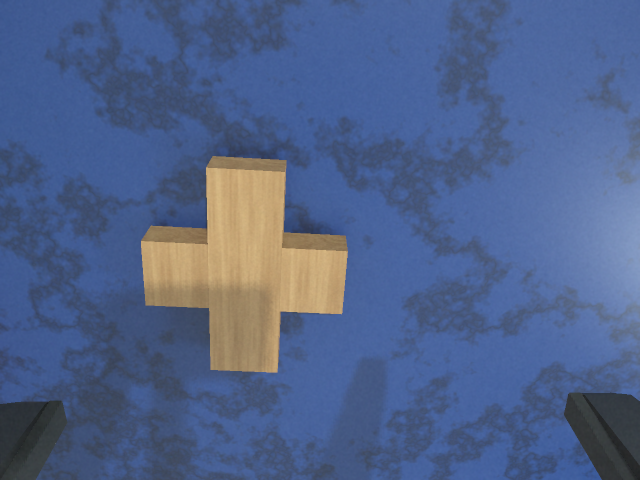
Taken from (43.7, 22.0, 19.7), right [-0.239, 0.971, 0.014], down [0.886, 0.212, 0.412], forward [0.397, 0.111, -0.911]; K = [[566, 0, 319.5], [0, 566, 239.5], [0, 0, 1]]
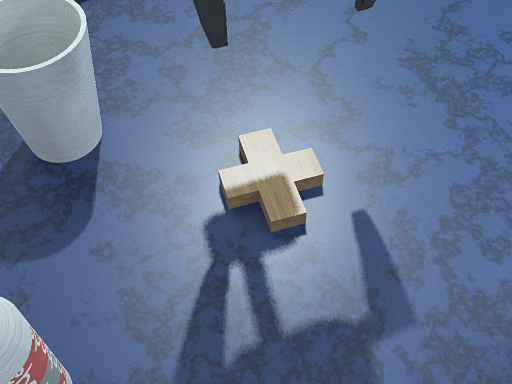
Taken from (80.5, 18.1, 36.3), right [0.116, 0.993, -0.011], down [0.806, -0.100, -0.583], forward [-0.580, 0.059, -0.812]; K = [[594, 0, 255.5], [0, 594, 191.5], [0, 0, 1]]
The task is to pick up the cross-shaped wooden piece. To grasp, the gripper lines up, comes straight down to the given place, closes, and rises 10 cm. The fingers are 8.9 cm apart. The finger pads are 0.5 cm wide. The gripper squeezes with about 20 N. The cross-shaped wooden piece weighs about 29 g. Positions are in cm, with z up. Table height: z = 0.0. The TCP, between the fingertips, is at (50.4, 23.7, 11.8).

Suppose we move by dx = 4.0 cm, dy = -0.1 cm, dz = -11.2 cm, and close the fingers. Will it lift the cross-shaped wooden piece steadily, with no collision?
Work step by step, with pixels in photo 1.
Open fingertips: (171, 289) and (401, 286)
Their height above the table: 0.6 cm
Way in: a finger hits the cross-shaped wooden piece at (165, 295).
Answer: No.

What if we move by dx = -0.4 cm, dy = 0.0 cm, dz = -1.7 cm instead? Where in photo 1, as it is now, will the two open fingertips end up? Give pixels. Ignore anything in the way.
(100, 336) and (538, 330)

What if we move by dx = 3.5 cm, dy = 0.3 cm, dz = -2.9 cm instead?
(114, 441) and (470, 435)

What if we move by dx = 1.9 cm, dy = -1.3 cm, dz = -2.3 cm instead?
(42, 394) and (436, 388)

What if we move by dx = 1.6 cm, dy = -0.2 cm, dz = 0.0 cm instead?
(50, 474) and (520, 466)

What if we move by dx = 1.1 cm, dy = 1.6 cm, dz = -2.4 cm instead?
(175, 388) and (566, 382)
